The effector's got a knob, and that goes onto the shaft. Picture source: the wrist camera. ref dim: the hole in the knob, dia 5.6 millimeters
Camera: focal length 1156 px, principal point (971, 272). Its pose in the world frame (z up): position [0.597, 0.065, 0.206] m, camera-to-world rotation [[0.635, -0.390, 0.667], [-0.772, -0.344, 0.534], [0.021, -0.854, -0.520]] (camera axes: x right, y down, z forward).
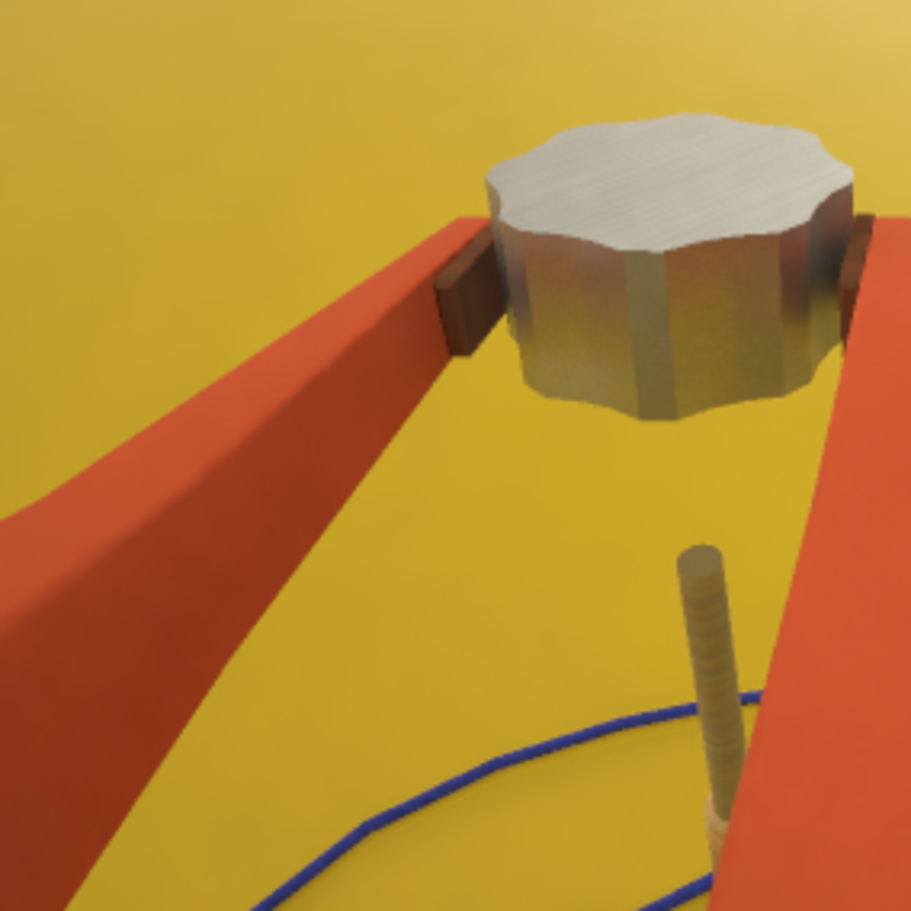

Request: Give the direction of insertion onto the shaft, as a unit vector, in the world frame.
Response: [0.00, 0.00, -1.00]
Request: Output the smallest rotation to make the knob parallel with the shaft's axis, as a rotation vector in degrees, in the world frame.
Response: [2, -4, 0]
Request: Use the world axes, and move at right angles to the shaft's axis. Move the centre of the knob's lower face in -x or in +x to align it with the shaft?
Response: -x
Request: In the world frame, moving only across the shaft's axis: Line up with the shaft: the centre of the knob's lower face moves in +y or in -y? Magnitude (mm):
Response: 0 mm
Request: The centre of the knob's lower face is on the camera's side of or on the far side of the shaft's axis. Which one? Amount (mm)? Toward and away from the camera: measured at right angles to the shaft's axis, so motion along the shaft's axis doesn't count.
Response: 2 mm to the far side
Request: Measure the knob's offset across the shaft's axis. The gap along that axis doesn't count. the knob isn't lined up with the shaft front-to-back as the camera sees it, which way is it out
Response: back, away from the camera
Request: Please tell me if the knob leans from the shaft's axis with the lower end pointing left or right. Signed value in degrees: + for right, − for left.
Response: -3
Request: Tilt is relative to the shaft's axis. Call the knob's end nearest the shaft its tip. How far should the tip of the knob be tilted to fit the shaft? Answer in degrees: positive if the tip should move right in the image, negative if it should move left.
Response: +3°
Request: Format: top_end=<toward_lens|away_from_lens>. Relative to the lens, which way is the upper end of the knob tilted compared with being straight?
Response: top_end=away_from_lens
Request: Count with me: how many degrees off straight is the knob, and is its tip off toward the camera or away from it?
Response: 4 degrees, toward the camera.
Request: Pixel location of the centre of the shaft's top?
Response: (699, 560)
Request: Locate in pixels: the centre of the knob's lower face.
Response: (685, 328)
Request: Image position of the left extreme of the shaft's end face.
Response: (676, 565)
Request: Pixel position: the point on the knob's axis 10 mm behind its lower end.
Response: (679, 241)
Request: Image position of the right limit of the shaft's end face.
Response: (722, 556)
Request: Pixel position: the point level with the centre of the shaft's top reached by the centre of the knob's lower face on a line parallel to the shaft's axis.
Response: (714, 547)
